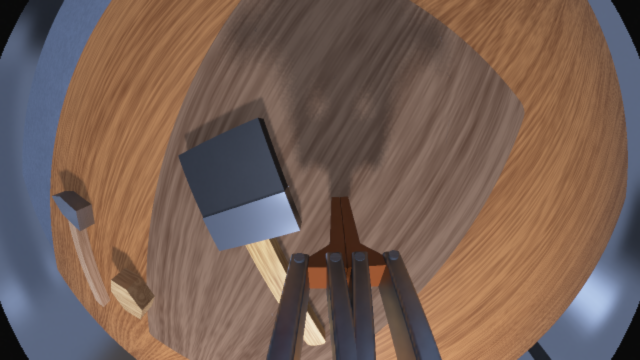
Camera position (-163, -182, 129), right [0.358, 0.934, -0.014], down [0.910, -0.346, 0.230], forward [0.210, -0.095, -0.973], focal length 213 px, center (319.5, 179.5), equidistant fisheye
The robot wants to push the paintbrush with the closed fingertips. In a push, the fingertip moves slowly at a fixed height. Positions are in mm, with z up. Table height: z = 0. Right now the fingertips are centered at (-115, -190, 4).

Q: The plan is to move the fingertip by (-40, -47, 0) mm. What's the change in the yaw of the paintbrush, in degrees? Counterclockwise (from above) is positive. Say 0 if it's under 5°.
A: 16
